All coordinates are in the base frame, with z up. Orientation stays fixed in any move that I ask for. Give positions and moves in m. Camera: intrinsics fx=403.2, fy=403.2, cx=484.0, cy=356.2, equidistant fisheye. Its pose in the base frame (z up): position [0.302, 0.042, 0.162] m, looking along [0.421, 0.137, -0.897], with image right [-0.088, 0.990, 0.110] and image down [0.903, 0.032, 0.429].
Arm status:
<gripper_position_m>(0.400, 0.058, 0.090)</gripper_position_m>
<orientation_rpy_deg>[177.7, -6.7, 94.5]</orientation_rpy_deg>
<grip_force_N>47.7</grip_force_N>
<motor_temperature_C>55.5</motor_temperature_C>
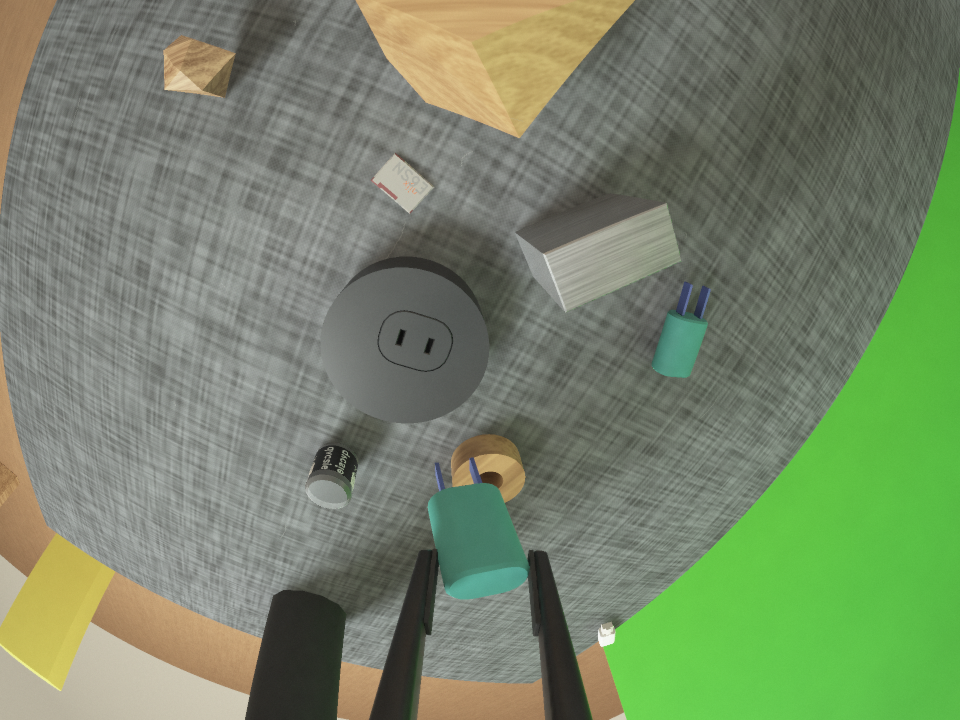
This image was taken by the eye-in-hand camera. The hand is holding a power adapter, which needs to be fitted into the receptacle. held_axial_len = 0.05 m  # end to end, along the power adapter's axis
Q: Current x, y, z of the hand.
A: (0.400, 0.058, 0.090)
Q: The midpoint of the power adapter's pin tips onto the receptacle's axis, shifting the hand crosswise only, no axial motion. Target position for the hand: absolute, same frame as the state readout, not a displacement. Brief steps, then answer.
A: Now at (0.400, 0.058, 0.090)
Move by (-0.028, -0.016, 0.000)
x: 0.400 - 0.028 = 0.372
y: 0.058 - 0.016 = 0.042
z: 0.090 + 0.000 = 0.090
Final answer: (0.372, 0.042, 0.090)
